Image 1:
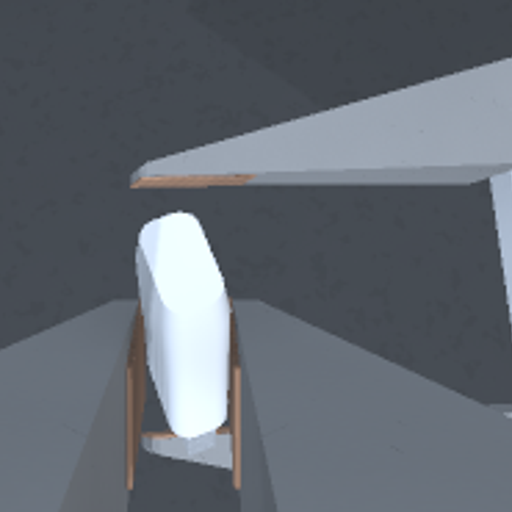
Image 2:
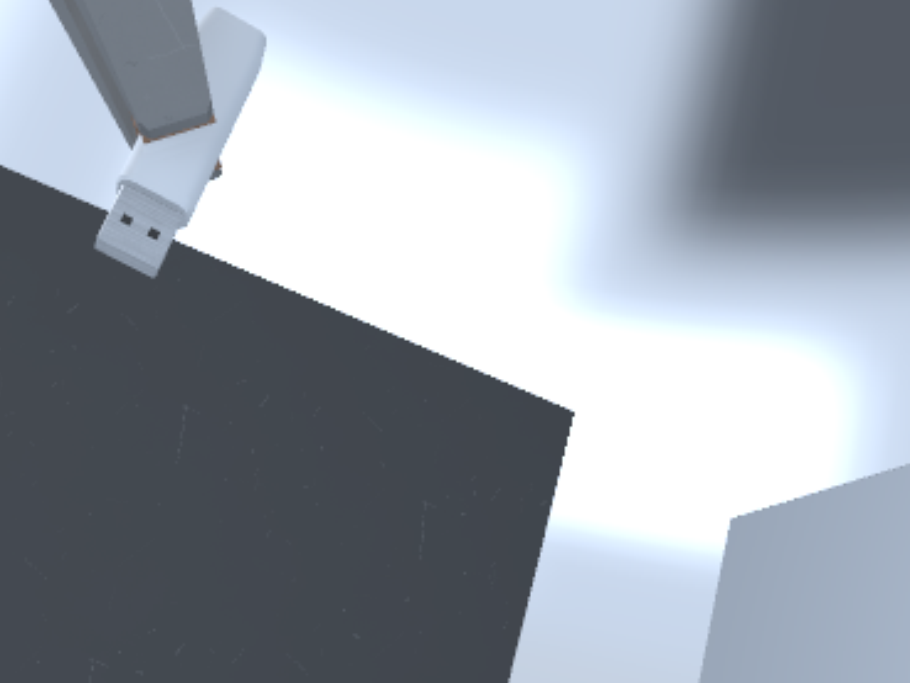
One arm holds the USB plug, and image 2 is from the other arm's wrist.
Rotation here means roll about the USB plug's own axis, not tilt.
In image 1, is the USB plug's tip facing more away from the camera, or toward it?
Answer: Away

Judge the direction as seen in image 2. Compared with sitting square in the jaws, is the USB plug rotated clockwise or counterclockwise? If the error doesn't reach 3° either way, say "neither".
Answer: Clockwise
